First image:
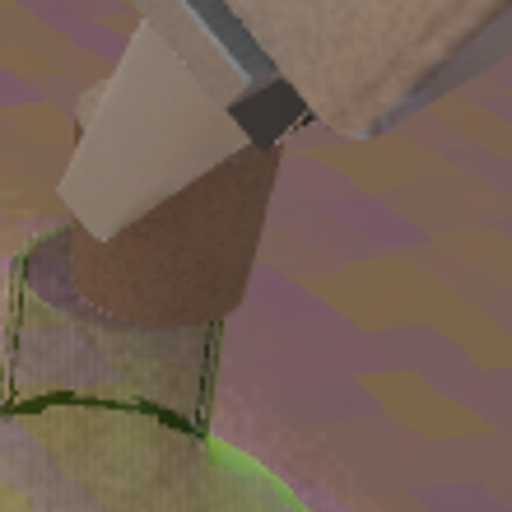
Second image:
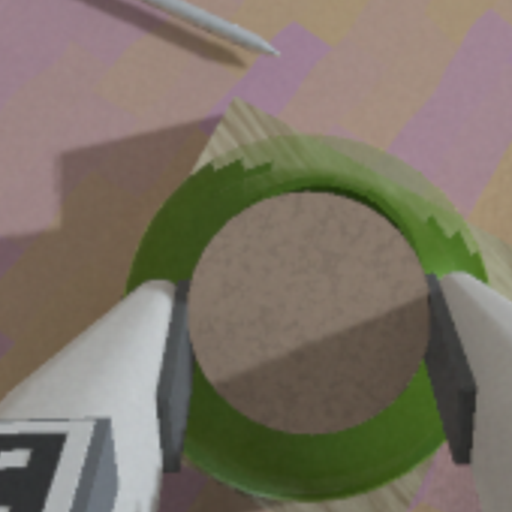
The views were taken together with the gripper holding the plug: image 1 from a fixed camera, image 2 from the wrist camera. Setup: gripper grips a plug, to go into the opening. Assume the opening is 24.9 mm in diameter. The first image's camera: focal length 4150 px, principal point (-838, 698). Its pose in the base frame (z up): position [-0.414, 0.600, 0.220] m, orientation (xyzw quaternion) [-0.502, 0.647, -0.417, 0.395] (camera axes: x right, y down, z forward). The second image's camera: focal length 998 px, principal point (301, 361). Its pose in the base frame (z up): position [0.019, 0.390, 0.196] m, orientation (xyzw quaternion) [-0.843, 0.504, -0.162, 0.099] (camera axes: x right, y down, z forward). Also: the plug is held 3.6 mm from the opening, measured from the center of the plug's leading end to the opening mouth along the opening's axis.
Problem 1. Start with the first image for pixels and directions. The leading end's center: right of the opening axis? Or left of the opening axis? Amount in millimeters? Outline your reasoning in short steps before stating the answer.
Leading end at (158, 283), opening at (120, 273)
Gap along the axis ≈ 3.6 mm
Pushed straight in, it lands at (155, 307)
Its miss has a component of 38.6 px right
Scale that way ≈ 7.97 px/mm
Offset = 38.6 / 7.97 = 4.8 mm
So: Right, 4.8 mm

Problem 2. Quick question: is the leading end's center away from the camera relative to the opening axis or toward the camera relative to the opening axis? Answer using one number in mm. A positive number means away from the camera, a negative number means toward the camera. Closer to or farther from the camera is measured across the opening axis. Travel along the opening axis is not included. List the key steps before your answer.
Leading end at (158, 283), opening at (120, 273)
Gap along the axis ≈ 3.6 mm
Pushed straight in, it lands at (155, 307)
Its miss has a component of 30.7 px toward the camera
Scale that way ≈ 4.09 px/mm
Offset = 30.7 / 4.09 = 7.5 mm
So: -7.5
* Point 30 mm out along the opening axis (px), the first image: (146, 68)
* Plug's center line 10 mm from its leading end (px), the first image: (167, 214)
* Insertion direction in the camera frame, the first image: [0.03, 0.79, 0.61]
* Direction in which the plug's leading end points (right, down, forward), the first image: [0.02, 0.82, 0.58]
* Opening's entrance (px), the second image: (321, 277)
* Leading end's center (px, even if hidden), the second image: (297, 337)
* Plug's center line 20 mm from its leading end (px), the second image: (307, 316)
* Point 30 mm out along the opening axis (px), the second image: (335, 233)
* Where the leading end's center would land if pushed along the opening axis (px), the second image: (296, 339)

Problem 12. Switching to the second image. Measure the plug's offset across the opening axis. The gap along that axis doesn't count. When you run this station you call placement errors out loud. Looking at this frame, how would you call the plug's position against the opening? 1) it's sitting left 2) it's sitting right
1

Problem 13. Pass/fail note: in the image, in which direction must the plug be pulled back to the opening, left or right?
Right
